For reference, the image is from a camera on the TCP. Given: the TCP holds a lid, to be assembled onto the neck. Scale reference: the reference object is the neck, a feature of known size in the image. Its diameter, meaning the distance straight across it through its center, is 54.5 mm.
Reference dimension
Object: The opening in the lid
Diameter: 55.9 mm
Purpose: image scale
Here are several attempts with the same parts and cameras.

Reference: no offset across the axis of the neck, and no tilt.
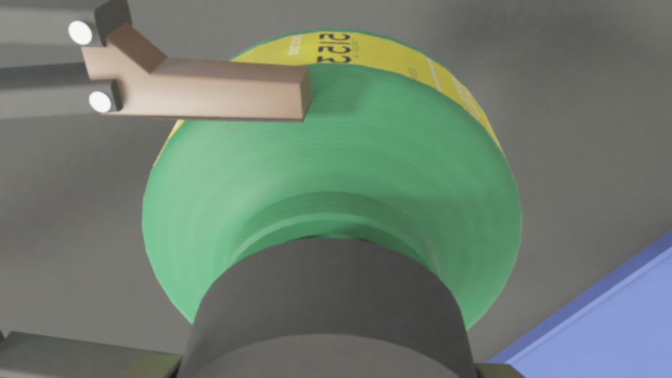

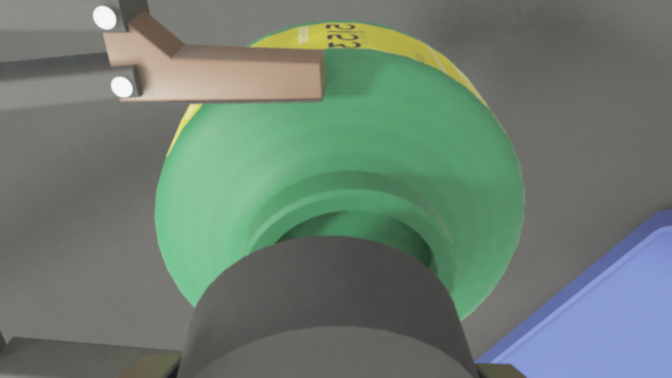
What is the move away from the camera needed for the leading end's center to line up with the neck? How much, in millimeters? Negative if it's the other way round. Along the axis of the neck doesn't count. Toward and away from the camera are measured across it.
-2.6
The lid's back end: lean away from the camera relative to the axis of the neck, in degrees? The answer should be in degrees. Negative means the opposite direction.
0
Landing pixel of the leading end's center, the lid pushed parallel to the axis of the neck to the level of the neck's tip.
(322, 296)
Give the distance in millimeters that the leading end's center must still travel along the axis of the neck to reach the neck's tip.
16.3 mm

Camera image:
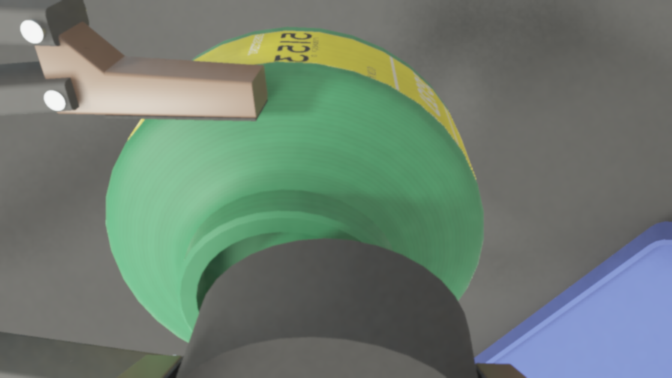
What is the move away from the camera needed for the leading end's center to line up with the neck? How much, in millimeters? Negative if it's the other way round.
0.9
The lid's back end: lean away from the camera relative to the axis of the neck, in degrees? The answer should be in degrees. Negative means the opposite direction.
1
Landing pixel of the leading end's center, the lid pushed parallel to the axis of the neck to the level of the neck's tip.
(333, 305)
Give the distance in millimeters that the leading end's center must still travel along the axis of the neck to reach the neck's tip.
12.1 mm
